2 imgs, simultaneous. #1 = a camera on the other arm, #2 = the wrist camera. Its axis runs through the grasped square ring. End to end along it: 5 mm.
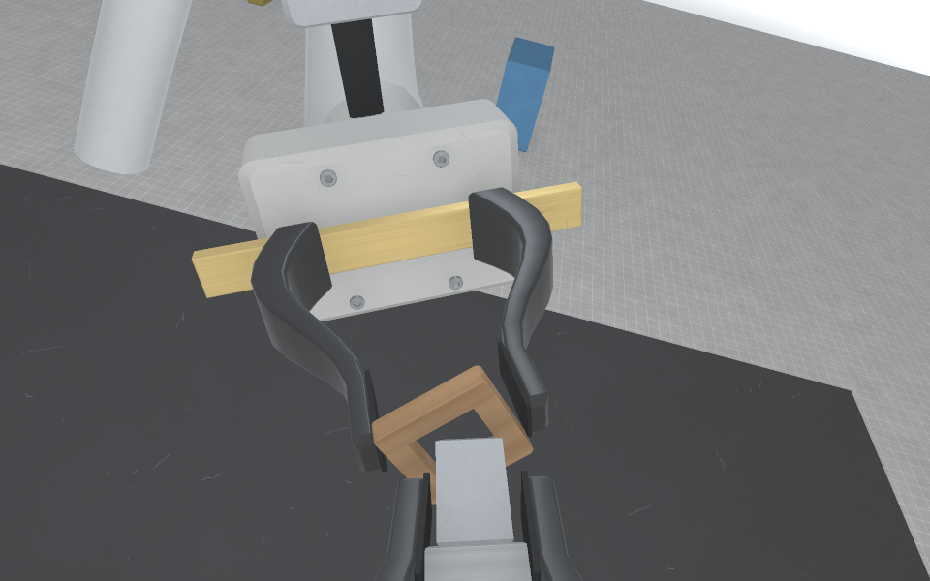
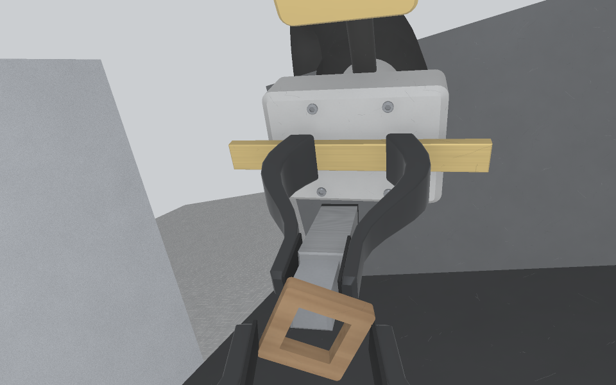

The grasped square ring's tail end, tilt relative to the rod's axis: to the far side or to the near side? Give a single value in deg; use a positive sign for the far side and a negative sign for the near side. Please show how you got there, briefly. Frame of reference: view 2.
Leading end at (314, 324)
10 mm back along its center line: (314, 352)
If it were straight, that would be at (307, 348)
The difference has a component of 1.4 px to the far side
At about 3.33 px/mm, that's 1.4 / 3.33 = 0.4 mm
Its tail end leans asin(0.4 / 10) = 2° that way, so its leading end points to the near side
Answer: 2
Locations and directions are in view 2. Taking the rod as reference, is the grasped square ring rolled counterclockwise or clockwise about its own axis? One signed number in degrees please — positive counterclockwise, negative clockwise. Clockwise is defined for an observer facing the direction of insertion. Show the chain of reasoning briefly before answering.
Across its leading end, its midline runs from (272, 310) to (355, 337)
Matched to the rod, that would run from (270, 326) to (359, 321)
So it's rolled about 26° clockwise
Answer: -26
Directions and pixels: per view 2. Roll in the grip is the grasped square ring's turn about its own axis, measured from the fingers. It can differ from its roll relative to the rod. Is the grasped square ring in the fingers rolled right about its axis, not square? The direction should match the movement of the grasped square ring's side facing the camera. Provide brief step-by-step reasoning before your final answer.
Across its leading end, its midline runs from (272, 310) to (355, 337)
Square in the fingers, that would run from (270, 323) to (359, 324)
So it's rolled about 22° right
Answer: Yes
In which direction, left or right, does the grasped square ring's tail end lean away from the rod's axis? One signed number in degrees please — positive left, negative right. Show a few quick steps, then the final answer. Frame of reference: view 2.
Leading end at (314, 324)
10 mm back along its center line: (314, 352)
If it were straight, that would be at (307, 348)
The difference has a component of 8.4 px right
At about 4.12 px/mm, that's 8.4 / 4.12 = 2.0 mm
Its tail end leans asin(2.0 / 10) = 12° that way, so its leading end points left
Answer: -12
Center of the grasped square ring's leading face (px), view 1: (457, 447)
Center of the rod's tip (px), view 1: (468, 454)
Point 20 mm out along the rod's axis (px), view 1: (464, 375)
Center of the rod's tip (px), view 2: (309, 313)
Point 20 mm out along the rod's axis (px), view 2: (291, 363)
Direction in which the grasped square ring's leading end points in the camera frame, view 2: [0.01, -0.39, 0.92]
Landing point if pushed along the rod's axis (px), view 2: (316, 318)
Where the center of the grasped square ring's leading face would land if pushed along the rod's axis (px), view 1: (458, 459)
